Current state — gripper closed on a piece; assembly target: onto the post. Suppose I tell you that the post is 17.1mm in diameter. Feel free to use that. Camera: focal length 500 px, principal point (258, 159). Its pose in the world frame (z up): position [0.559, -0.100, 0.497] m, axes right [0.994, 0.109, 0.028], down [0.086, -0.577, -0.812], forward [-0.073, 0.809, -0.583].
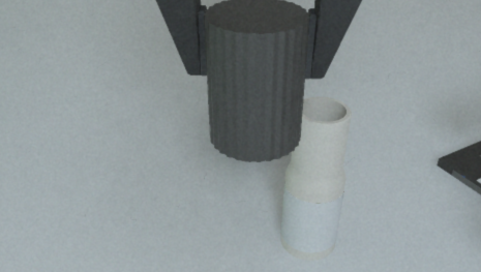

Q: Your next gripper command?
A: Move the piece 18 mm right and 28 mm farther from the camera. Then guide it straight on.
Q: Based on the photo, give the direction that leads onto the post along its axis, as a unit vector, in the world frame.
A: [0.00, 0.00, -1.00]
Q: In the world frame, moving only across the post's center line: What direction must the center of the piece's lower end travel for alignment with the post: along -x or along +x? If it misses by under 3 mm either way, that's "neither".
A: +x
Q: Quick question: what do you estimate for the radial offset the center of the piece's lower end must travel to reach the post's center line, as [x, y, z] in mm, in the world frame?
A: [17.7, 28.0, 0.0]
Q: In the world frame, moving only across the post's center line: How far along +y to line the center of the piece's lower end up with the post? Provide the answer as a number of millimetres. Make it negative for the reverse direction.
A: 28
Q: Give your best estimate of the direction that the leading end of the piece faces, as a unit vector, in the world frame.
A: [0.01, 0.00, -1.00]
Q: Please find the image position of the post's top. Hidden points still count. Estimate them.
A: (323, 109)
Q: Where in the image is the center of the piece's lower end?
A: (255, 135)
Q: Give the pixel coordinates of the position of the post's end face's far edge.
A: (323, 96)
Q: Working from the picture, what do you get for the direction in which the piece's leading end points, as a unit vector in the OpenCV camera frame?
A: [-0.01, 0.81, 0.58]
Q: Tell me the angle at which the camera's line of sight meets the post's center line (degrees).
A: 60.5 degrees
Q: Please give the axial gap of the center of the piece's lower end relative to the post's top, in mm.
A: 7 mm
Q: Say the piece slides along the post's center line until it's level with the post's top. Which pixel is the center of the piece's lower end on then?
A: (254, 157)
